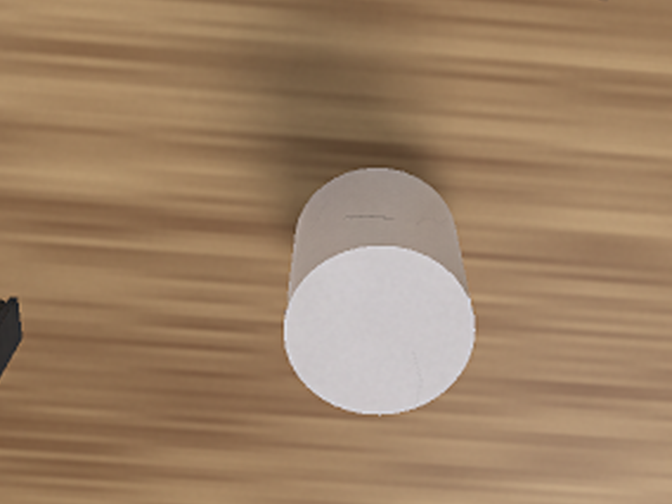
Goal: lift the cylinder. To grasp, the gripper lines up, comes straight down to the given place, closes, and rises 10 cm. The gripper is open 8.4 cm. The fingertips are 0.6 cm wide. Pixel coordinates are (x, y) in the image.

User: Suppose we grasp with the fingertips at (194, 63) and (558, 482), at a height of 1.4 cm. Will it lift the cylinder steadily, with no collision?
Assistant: Yes
